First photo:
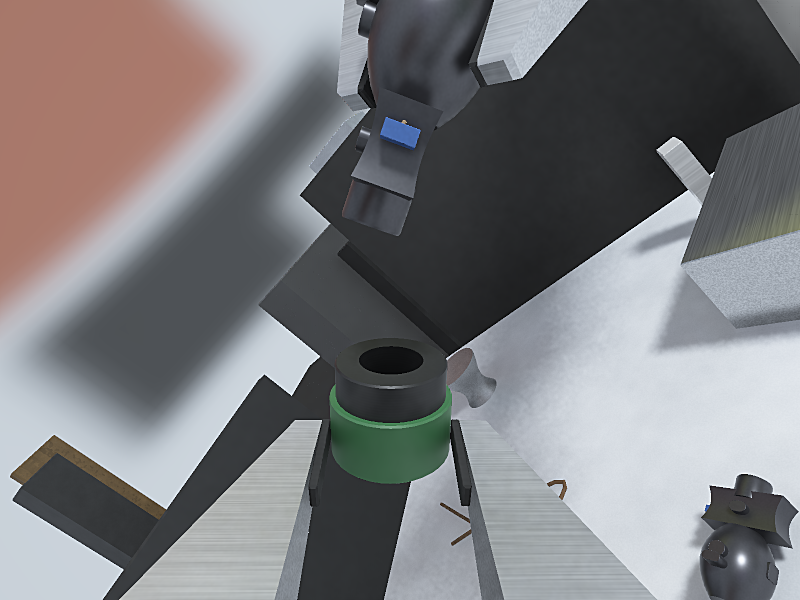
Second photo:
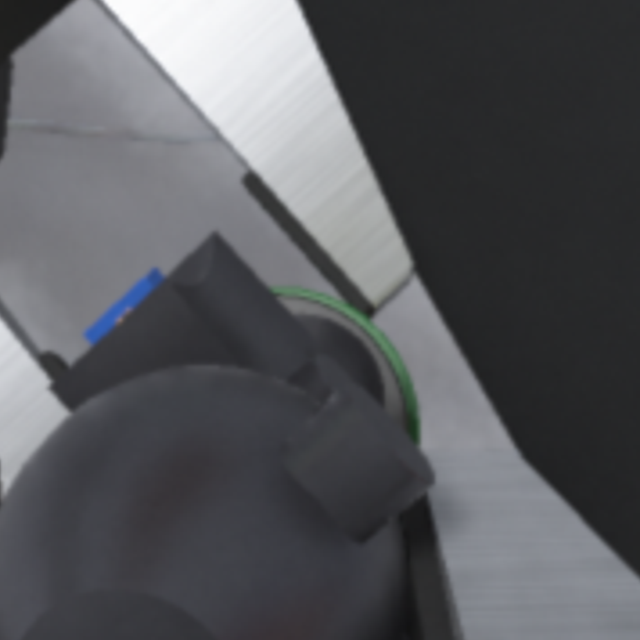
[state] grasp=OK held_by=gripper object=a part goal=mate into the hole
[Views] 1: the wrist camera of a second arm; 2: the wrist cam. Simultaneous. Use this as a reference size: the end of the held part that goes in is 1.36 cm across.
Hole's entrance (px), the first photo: (391, 359)
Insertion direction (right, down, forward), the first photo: [-0.01, 0.95, 0.32]
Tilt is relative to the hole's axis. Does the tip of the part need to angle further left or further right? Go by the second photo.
Further left
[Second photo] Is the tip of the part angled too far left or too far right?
Too far right
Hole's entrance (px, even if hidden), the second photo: (277, 425)
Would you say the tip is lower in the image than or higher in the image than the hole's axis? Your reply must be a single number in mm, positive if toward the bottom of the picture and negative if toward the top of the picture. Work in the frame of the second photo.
-2.4
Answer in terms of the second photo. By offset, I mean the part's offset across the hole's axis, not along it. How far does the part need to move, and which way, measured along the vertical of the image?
2.4 mm toward the bottom
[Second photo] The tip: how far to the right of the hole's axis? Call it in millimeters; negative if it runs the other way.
4.2
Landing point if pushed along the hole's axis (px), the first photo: (371, 357)
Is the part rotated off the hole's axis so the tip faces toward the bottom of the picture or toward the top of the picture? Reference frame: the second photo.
Up
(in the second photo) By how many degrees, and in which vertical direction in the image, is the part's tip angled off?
19.2° up
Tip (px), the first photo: (370, 226)
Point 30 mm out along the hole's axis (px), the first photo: (391, 235)
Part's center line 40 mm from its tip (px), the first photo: (432, 42)
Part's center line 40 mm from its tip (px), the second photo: (196, 587)
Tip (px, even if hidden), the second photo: (306, 390)
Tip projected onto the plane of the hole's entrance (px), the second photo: (317, 401)
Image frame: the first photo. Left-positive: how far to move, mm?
-4.7 mm
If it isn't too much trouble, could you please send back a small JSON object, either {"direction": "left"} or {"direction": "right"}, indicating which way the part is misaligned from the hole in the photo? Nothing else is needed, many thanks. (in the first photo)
{"direction": "left"}
